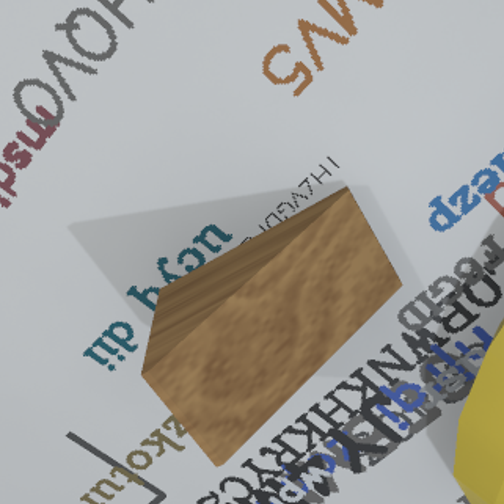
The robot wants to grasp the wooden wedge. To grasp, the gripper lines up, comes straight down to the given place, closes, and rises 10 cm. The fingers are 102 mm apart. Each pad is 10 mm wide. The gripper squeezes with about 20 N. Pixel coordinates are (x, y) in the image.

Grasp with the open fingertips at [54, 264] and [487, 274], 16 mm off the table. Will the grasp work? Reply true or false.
false
